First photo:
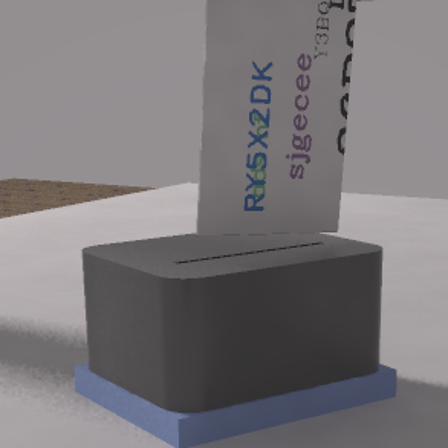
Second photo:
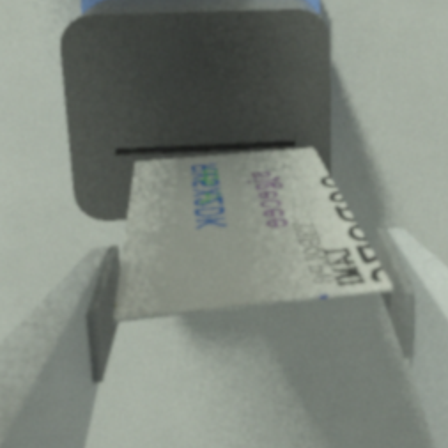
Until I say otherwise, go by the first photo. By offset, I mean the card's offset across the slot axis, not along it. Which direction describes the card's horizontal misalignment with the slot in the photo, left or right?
Right

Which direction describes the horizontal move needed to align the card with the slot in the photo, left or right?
Left

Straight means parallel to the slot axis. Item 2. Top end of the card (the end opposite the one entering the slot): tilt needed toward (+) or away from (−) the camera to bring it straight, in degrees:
3°

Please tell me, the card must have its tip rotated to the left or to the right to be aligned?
To the right.

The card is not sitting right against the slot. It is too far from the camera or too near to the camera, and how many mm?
Too far from the camera, by 3 mm.

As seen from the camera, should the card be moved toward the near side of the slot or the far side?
near

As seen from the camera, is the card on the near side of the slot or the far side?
far
